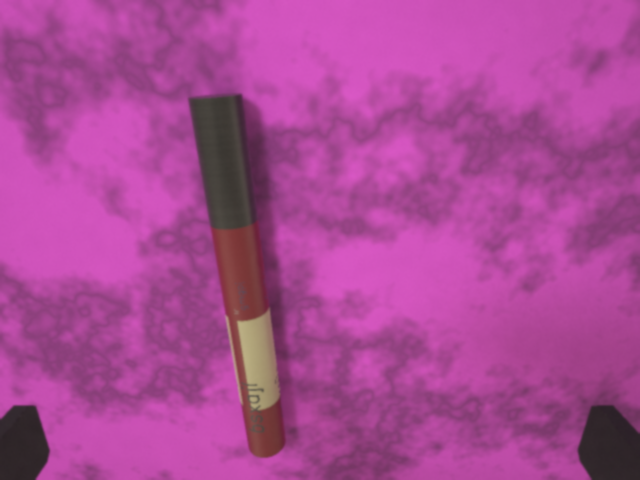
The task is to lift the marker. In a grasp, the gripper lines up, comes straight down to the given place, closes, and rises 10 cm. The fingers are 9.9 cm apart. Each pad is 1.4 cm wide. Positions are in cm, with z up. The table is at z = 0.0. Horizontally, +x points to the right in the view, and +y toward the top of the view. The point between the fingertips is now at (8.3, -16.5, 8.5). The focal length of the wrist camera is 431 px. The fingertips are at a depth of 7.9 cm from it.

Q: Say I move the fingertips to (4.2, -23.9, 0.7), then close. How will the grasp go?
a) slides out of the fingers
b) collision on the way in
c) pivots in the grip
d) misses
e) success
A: e
